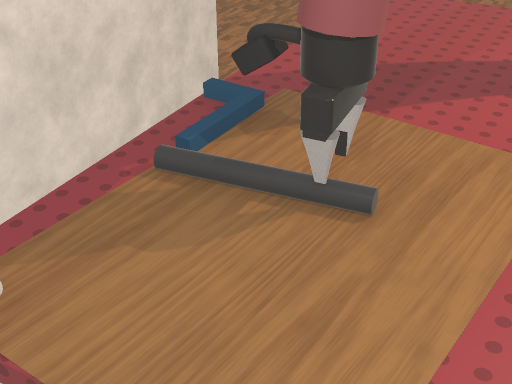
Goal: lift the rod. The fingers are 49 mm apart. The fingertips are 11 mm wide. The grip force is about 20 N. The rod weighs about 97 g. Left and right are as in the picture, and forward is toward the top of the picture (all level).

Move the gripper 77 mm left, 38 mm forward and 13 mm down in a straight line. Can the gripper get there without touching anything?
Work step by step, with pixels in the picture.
Path of the gripper's tip: (331, 167) to (249, 159)
Height above the table: 27 mm to 14 mm
After 15 mm, a finger hits the rod at (301, 177).
Answer: No.
